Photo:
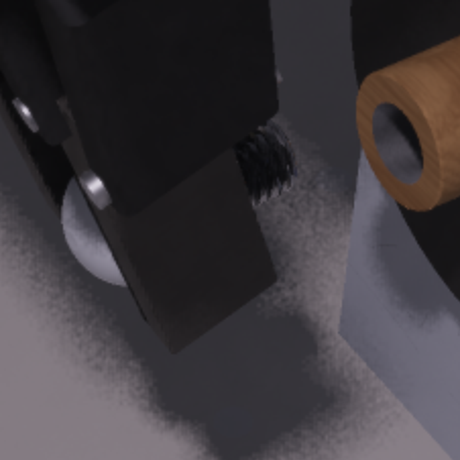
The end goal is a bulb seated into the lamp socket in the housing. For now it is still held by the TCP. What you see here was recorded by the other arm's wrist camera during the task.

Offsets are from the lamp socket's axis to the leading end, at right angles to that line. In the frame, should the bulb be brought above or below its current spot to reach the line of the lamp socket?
Below
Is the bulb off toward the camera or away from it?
away
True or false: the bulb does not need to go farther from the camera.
True
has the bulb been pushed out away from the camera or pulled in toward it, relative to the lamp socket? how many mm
pushed out away from the camera, 1.9 mm
